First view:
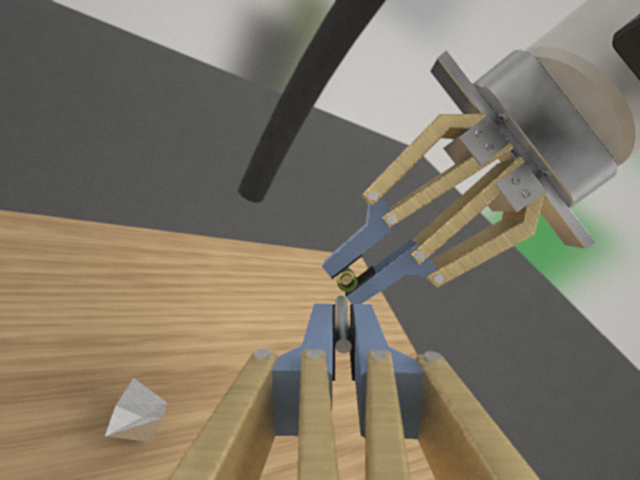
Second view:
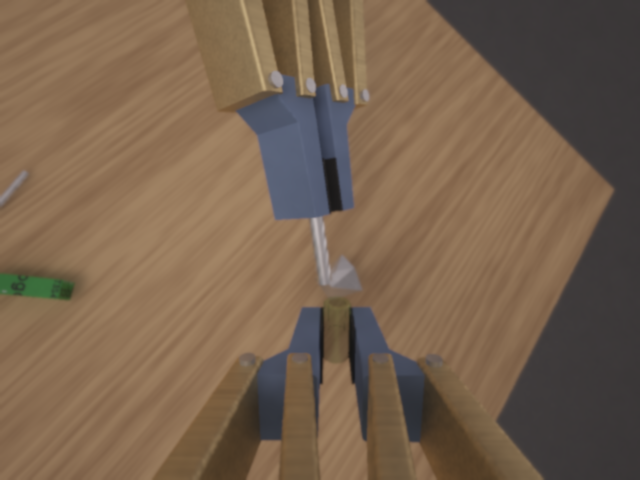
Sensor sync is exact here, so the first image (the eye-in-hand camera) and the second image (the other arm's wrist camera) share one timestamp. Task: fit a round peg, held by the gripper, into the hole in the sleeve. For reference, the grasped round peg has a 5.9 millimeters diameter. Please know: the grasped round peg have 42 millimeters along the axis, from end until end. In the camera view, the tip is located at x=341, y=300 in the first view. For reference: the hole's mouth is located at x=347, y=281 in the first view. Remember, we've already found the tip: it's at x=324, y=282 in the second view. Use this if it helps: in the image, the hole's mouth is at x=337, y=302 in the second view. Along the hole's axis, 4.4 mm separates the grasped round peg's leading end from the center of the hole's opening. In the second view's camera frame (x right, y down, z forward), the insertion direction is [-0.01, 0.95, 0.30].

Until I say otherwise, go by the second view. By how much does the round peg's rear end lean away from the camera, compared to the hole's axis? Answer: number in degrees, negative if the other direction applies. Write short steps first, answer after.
Tip at x=324, y=282
20 mm back along its center line: x=317, y=234
If it were straight, that would be at x=325, y=235
The difference has a component of 2.0 px away from the camera
At about 0.74 px/mm, that's 2.0 / 0.74 = 2.7 mm
Its rear end leans asin(2.7 / 20) = 8° that way, so its tip points towards the camera
Final answer: 8

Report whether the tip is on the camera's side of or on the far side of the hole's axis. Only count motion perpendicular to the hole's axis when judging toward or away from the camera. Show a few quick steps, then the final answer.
Tip at x=324, y=282, hole at x=337, y=302
Gap along the axis ≈ 4.4 mm
Pushed straight in, it lands at x=324, y=292
Its miss has a component of 9.2 px away from the camera
Scale that way ≈ 1.16 px/mm
Offset = 9.2 / 1.16 = 7.9 mm
Final answer: Far side

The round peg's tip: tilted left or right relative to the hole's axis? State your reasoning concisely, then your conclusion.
Tip at x=324, y=282
20 mm back along its center line: x=317, y=234
If it were straight, that would be at x=325, y=235
The difference has a component of 8.0 px left
At about 2.56 px/mm, that's 8.0 / 2.56 = 3.1 mm
Its rear end leans asin(3.1 / 20) = 9° that way, so its tip points right
Final answer: Right

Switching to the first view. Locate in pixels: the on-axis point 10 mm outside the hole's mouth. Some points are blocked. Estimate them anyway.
x=348, y=284

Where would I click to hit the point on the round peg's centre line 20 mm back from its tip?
x=342, y=319

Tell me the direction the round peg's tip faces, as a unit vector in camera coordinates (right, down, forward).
[0.04, -0.23, 0.97]

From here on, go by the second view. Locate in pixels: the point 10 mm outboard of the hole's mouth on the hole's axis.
x=338, y=278

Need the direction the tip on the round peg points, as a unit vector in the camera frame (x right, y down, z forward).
[0.14, 0.98, 0.16]

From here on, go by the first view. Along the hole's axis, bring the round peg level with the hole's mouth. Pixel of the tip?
x=340, y=299

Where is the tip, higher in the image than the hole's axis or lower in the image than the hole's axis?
Lower

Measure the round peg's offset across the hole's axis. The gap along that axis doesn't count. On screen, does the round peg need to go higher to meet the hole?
Yes
